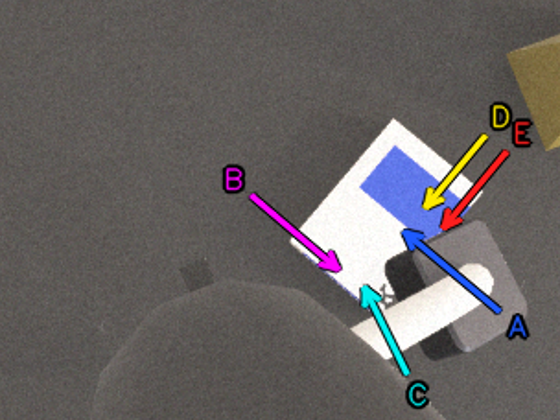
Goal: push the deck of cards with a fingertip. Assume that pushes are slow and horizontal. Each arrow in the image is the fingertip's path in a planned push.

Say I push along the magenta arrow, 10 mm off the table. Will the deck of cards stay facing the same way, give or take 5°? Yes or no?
No
